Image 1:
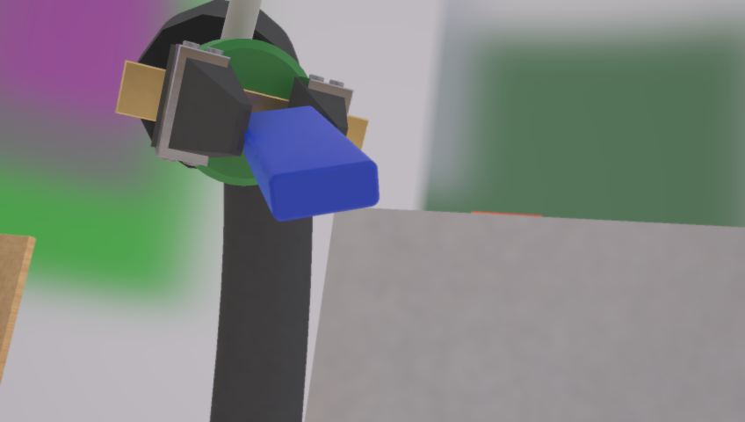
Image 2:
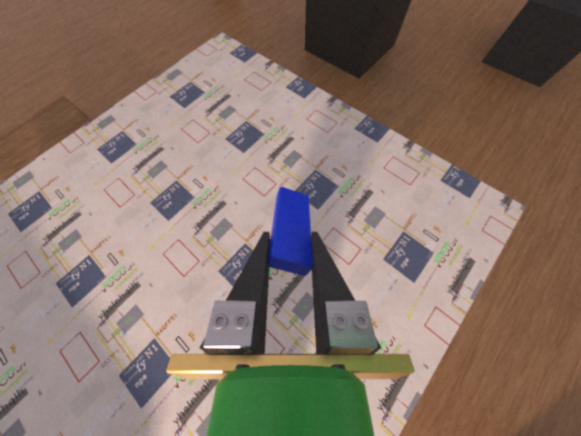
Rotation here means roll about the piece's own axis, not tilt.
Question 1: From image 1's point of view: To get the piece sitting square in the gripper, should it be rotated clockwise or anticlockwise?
Clockwise
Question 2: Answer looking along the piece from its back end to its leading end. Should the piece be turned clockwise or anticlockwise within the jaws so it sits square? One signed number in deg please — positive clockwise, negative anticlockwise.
-21
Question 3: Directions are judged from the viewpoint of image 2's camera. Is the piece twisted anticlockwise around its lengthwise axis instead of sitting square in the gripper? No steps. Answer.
No
